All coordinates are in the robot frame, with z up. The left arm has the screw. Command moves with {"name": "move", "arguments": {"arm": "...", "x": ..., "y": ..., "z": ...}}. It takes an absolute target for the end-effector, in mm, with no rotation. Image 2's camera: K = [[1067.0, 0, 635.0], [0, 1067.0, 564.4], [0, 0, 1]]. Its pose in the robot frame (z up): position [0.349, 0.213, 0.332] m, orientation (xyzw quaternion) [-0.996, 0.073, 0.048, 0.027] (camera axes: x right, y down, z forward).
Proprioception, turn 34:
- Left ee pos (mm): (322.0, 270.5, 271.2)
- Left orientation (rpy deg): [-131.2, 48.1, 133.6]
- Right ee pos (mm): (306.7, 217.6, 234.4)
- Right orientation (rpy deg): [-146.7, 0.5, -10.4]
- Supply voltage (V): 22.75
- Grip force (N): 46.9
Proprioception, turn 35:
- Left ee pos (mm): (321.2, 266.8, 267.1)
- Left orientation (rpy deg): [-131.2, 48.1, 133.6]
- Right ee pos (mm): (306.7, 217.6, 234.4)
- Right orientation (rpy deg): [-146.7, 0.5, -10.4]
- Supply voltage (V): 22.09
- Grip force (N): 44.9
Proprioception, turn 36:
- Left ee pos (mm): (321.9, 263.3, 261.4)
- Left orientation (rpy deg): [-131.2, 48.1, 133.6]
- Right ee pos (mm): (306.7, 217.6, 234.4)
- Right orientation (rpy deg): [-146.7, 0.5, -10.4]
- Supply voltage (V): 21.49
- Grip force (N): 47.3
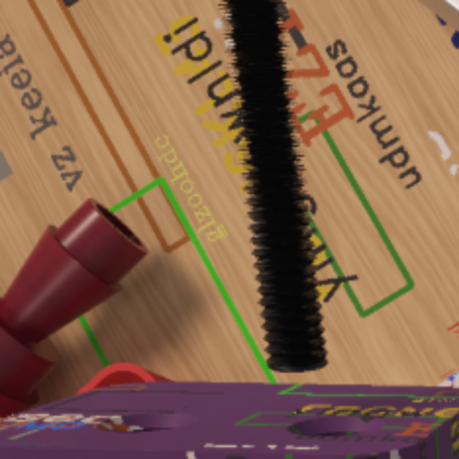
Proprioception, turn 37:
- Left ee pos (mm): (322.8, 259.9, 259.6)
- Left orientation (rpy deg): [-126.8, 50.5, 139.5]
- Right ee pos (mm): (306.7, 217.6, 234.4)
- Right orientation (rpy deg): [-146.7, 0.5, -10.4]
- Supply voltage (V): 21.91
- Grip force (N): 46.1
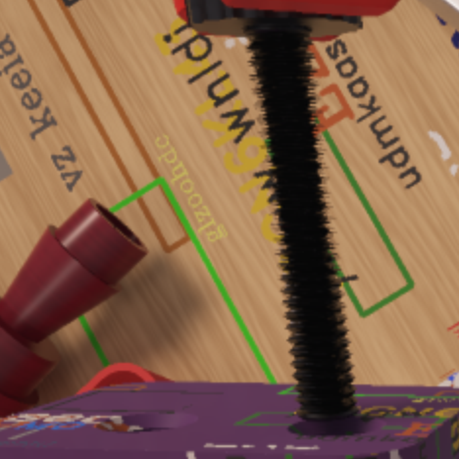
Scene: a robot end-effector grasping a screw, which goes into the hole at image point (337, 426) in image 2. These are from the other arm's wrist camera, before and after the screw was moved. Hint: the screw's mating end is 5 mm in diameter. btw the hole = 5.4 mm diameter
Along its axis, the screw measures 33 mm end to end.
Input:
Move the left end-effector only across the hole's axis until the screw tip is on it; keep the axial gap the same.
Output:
{"name": "move", "arguments": {"arm": "left", "x": 324.4, "y": 258.4, "z": 262.4}}

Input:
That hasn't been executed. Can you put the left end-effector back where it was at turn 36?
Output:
{"name": "move", "arguments": {"arm": "left", "x": 321.9, "y": 263.3, "z": 261.4}}
